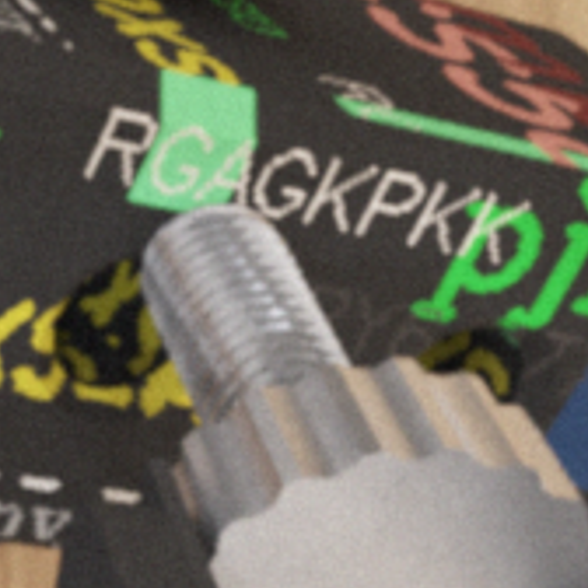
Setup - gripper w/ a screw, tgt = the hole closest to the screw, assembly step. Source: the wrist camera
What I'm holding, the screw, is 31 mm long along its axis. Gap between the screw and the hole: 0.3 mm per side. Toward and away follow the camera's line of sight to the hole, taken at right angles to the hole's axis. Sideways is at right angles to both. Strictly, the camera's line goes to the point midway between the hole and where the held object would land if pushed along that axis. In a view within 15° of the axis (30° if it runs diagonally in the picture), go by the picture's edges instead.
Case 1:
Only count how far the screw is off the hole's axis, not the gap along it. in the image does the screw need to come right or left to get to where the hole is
left

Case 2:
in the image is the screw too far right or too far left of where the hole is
too far right

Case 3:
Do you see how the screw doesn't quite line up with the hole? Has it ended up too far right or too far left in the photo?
It's ended up too far right.

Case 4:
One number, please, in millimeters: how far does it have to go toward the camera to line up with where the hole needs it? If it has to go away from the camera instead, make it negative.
-2 mm

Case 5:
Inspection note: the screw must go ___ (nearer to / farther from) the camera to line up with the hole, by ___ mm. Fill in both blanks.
Farther from, 2 mm

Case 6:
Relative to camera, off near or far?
Near

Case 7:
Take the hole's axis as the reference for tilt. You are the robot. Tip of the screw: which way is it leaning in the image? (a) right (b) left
a

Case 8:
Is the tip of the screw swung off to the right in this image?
Yes.

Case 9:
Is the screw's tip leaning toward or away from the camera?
It's leaning away from the camera.
